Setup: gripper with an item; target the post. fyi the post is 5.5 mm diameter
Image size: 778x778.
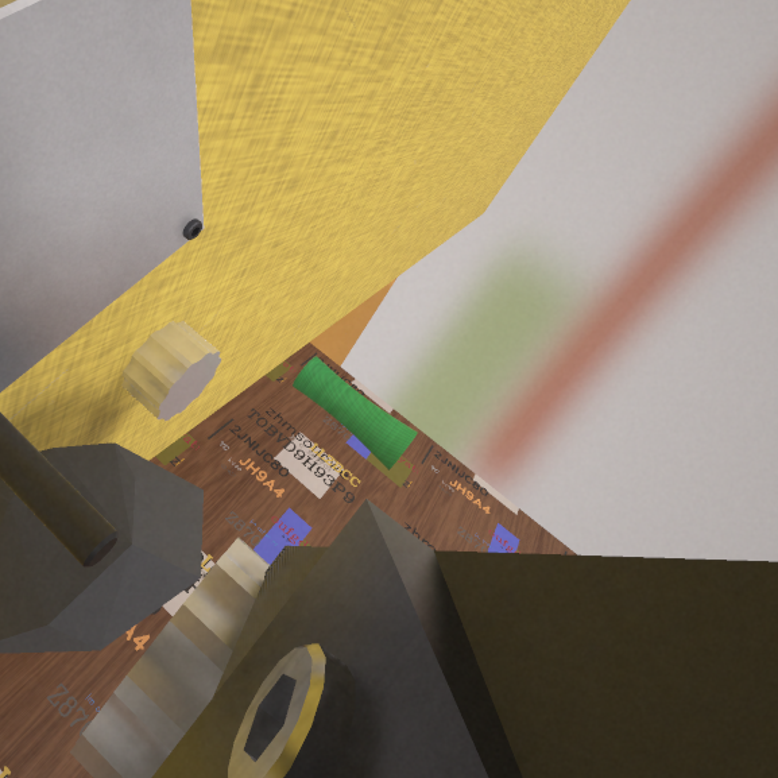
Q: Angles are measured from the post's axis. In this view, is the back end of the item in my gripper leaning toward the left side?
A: No

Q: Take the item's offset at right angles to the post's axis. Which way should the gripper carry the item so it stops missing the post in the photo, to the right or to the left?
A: It should carry it to the right.

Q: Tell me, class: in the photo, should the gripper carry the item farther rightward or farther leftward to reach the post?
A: It should carry it farther rightward.

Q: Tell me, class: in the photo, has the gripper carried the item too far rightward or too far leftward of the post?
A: It has carried it too far leftward.

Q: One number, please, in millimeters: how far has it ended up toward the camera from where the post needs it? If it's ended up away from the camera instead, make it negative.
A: -6 mm

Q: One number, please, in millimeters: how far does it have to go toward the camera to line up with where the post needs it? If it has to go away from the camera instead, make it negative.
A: +6 mm

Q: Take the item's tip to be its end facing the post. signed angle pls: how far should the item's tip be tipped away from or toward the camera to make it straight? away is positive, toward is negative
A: +3°

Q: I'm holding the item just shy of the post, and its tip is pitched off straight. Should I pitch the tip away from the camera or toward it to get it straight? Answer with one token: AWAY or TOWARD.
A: AWAY

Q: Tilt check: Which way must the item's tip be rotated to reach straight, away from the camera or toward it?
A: The tip must be rotated 3° away from the camera.
